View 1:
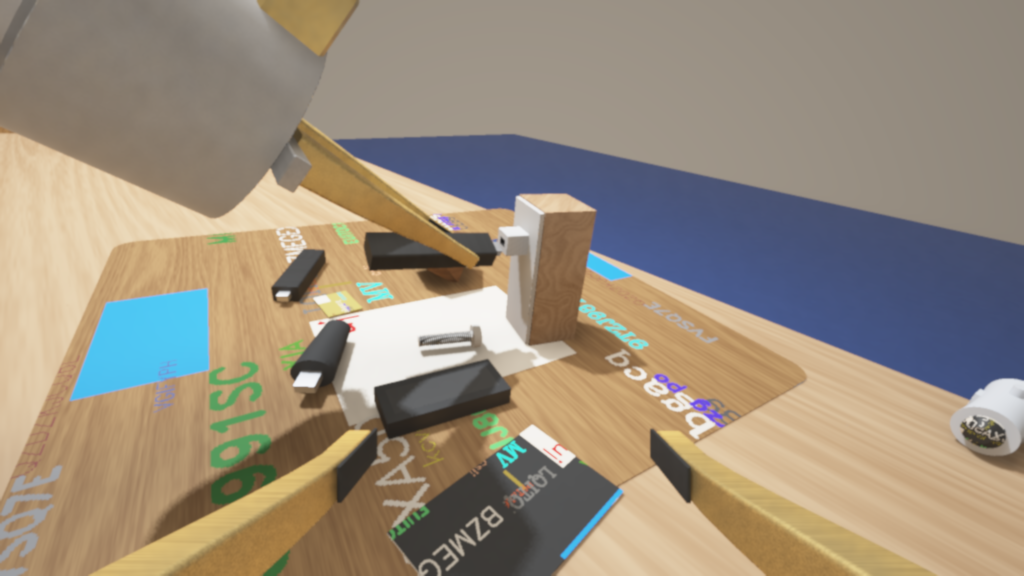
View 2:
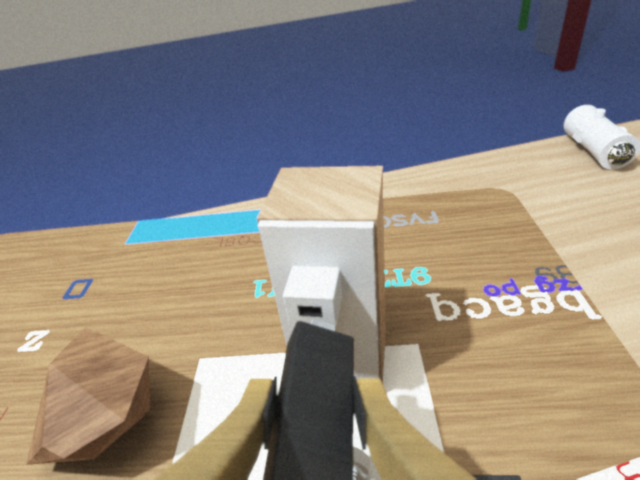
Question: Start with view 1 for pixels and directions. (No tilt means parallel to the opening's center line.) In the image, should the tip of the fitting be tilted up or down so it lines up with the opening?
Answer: up
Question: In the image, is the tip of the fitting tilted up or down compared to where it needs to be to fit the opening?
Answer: down
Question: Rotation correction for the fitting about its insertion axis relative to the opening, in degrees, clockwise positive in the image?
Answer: -24
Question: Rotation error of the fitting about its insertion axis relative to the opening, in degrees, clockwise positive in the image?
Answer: +24
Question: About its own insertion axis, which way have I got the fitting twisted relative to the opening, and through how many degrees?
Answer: Clockwise, through 24 degrees.
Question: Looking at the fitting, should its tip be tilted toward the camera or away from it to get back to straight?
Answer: toward
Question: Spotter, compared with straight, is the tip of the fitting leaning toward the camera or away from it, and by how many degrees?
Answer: Away from the camera, 8°
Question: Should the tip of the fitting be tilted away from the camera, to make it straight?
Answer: No
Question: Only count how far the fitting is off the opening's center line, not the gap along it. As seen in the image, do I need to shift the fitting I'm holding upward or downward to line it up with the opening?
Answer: upward
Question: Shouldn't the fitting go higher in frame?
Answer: Yes
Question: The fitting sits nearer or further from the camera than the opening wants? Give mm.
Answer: Nearer, 2.5 mm.
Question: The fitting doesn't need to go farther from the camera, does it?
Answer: Yes, it does.
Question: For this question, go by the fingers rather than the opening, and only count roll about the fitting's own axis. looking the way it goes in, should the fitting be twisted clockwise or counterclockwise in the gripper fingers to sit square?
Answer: counterclockwise
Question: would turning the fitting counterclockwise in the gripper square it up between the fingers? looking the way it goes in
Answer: yes
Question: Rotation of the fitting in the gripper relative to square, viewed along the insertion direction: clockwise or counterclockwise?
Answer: Clockwise
